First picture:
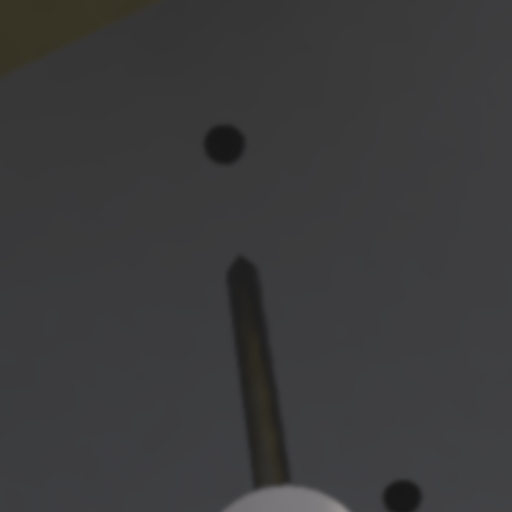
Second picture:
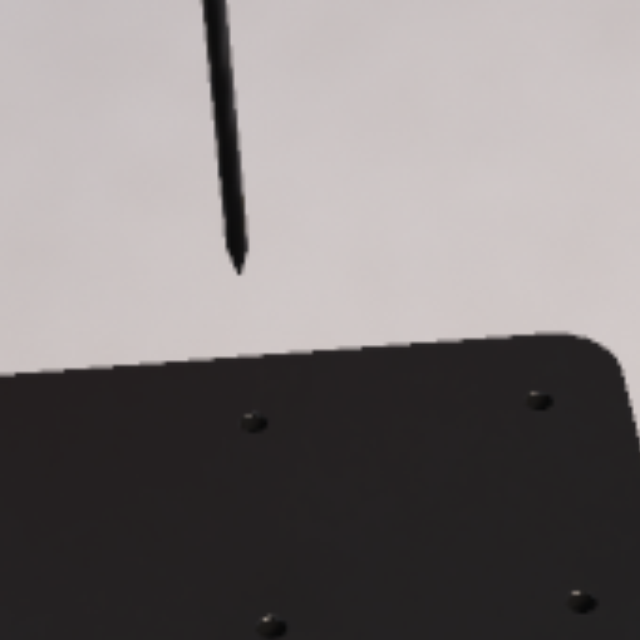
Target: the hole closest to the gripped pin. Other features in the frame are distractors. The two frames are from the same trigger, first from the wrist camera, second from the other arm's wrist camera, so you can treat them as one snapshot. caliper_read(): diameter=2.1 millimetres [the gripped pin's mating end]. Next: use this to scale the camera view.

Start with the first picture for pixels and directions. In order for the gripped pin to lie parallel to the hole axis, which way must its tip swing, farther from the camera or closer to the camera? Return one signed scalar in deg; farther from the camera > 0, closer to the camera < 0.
1
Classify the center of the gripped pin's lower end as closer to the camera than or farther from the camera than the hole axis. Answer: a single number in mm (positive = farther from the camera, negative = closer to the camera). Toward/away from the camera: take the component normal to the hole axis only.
1
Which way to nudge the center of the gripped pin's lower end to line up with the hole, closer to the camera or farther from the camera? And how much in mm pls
Closer, 1 mm
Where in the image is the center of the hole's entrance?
(223, 145)
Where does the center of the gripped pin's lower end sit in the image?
(240, 256)
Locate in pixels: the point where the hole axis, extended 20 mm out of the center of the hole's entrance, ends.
(240, 251)
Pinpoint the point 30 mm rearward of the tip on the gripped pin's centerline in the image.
(270, 467)
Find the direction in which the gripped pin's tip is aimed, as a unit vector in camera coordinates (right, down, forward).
[-0.09, -0.53, 0.84]
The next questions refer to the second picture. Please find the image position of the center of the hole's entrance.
(253, 422)
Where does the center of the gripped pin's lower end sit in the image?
(239, 274)
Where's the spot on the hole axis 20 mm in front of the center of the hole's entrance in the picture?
(241, 265)
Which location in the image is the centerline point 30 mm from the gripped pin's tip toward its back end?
(214, 5)
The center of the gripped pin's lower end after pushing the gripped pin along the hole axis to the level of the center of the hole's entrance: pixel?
(251, 426)
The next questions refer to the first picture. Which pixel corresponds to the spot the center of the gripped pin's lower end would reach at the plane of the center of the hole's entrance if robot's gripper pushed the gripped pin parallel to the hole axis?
(224, 153)
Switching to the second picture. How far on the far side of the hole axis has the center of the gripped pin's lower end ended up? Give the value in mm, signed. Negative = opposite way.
-1
